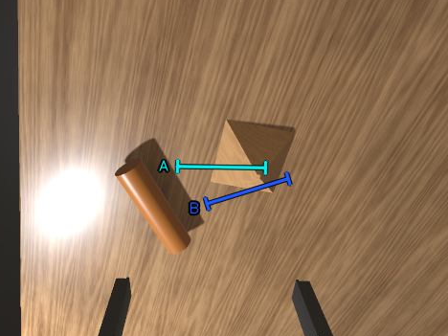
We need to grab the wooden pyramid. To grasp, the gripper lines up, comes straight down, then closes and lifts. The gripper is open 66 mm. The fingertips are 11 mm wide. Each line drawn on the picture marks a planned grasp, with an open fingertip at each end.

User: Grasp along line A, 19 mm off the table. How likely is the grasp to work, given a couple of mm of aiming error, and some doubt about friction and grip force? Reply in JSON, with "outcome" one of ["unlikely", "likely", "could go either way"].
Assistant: {"outcome": "unlikely"}
